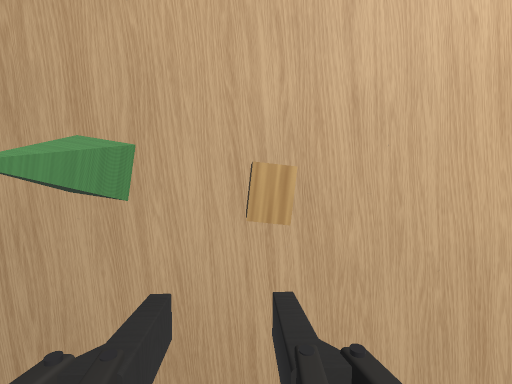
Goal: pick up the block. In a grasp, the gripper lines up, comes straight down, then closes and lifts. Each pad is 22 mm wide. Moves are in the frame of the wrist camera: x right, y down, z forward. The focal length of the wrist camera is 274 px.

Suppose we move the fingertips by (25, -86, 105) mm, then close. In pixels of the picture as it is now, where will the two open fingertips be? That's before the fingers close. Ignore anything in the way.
(239, 157) and (293, 158)

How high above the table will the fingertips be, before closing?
14 mm

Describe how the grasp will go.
It's held firmly, and lifts cleanly.

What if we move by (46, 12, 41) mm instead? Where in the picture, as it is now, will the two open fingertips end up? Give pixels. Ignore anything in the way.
(269, 306) and (343, 304)

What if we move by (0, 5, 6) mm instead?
(175, 322) and (271, 320)
